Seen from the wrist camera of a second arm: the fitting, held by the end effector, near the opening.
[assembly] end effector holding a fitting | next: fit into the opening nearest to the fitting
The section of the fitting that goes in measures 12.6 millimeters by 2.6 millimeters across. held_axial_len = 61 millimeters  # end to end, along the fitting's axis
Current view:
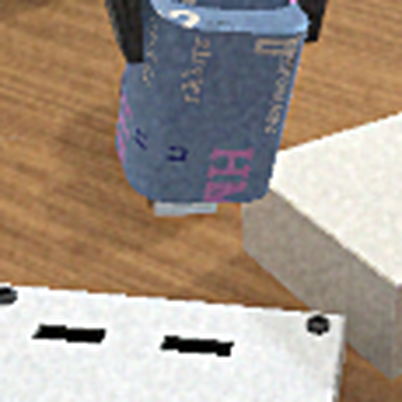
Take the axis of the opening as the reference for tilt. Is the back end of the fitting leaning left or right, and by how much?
Right, 11°
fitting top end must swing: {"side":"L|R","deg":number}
{"side":"L","deg":11}
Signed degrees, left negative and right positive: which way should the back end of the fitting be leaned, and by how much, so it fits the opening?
-11°
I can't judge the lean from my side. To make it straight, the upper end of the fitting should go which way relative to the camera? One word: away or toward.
away
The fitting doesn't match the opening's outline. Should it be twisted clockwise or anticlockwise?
clockwise
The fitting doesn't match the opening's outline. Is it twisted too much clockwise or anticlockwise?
anticlockwise
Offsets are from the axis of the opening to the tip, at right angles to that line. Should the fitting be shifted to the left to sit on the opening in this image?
No
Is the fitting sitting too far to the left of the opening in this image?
Yes
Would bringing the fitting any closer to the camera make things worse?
No
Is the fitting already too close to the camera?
No
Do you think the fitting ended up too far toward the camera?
No
